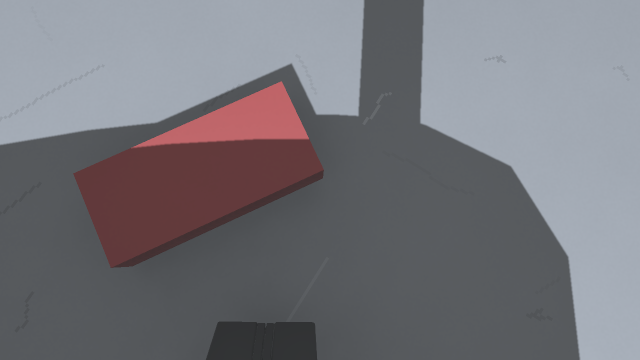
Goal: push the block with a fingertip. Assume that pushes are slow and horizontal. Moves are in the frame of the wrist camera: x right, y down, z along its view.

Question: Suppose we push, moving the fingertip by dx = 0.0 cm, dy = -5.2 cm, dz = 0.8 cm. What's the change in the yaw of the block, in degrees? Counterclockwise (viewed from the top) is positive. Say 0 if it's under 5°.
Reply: 45
